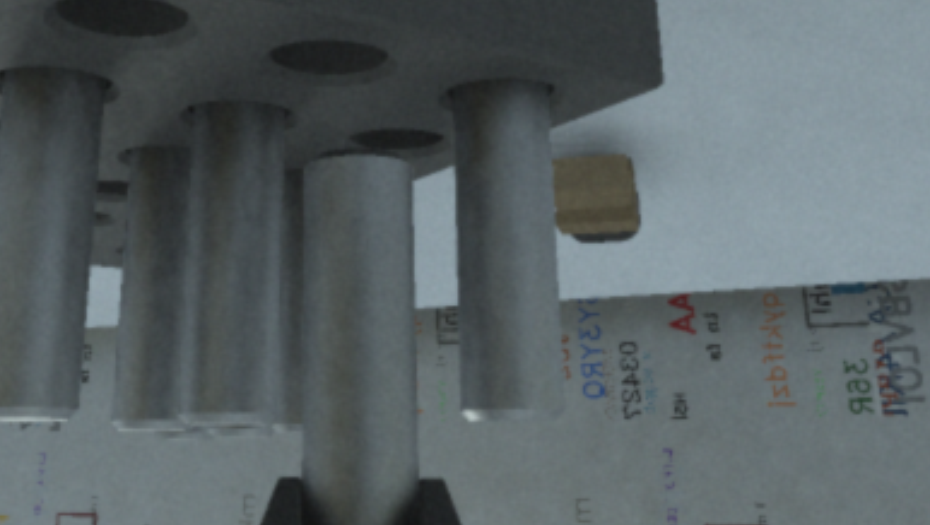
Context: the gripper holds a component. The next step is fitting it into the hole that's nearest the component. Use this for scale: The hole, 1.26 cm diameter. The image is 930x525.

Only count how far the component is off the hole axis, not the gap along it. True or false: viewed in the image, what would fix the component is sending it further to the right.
False
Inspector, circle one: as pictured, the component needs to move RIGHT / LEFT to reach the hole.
Left
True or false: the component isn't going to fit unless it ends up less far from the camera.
False
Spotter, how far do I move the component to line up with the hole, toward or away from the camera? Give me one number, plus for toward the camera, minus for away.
-1.2 mm
